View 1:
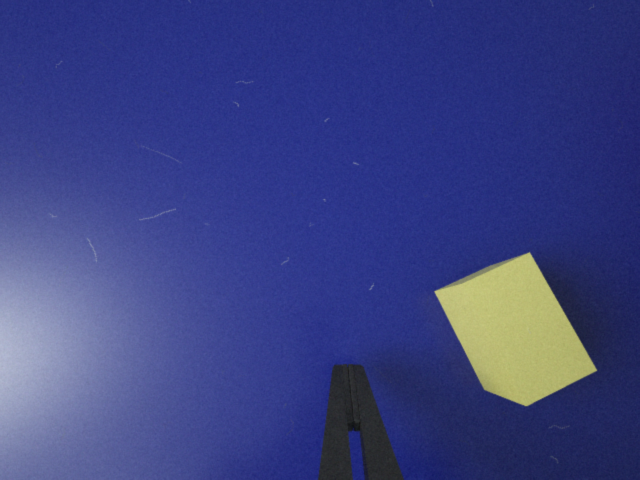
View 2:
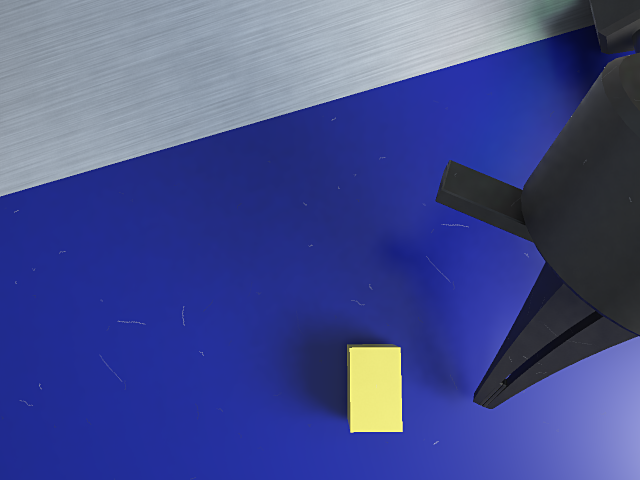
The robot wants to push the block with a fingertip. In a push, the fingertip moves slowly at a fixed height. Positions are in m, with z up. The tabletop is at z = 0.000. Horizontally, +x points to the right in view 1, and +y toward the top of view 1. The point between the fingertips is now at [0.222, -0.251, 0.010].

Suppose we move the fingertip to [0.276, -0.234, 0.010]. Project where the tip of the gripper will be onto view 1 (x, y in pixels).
[508, 313]

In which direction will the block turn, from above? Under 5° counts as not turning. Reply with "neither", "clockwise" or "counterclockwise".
clockwise

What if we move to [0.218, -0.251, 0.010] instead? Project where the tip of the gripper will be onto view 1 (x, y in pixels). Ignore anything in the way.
[334, 368]
